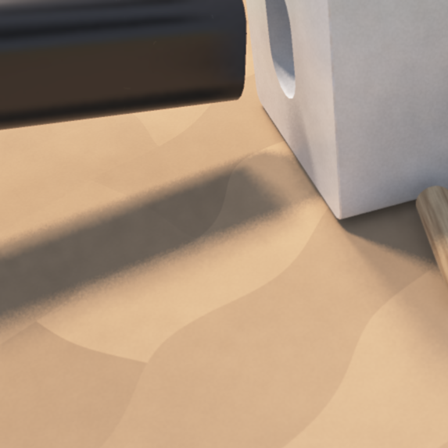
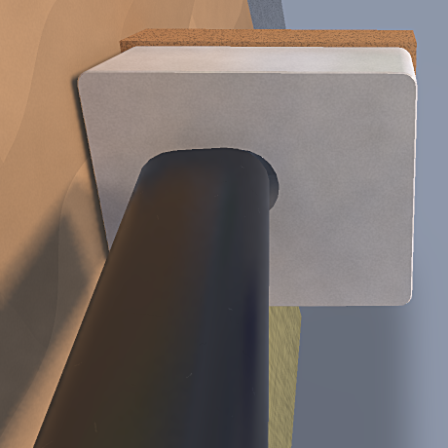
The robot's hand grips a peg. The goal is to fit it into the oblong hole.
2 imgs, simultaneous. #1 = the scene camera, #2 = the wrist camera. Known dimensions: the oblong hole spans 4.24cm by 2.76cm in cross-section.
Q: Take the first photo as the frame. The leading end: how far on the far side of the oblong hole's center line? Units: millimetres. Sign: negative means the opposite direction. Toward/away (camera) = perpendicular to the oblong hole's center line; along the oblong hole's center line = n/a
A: 6.1
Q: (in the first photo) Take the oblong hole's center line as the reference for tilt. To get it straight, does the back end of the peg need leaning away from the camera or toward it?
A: Away from the camera
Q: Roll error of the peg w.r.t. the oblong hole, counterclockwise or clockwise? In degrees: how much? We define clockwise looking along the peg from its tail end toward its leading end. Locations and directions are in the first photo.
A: 0°
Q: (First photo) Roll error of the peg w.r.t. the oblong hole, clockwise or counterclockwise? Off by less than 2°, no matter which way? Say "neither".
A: neither
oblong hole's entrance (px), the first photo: [279, 38]
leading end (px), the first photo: [230, 39]
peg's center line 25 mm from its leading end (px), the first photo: [158, 46]
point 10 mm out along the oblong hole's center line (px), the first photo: [251, 43]
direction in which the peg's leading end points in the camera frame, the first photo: [0.87, -0.21, 0.46]
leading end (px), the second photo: [204, 185]
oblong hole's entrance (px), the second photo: [219, 185]
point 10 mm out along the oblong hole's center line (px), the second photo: [212, 197]
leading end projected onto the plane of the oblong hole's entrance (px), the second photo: [216, 168]
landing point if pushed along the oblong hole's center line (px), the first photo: [273, 31]
